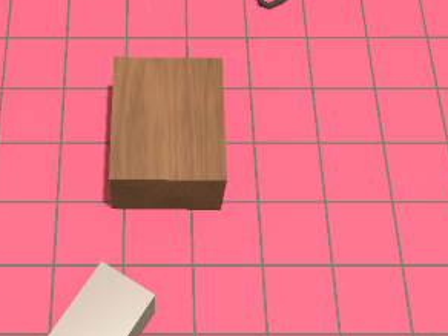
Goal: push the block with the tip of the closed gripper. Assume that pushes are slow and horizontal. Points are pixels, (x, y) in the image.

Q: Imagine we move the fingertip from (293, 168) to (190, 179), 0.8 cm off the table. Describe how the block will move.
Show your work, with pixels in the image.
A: In the image, it goes mostly left.
The center of mass is at (167, 133). Projected to the push's height, it's at (167, 141).
The push's line passes below the center of mass.
Pushing left, below the center of mass, turns it clockwise.
Answer: It slides, and turns clockwise by about 35° (seen from above).
